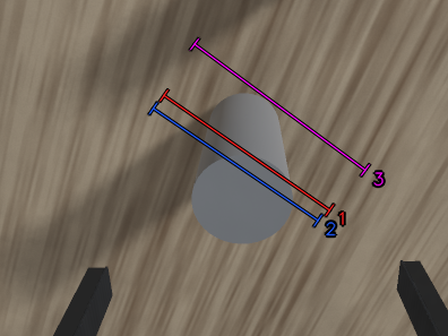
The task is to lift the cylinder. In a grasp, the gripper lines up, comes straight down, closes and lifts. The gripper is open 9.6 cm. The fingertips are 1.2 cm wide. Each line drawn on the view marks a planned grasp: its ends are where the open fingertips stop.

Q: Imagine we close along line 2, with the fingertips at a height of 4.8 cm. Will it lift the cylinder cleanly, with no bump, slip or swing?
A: Yes
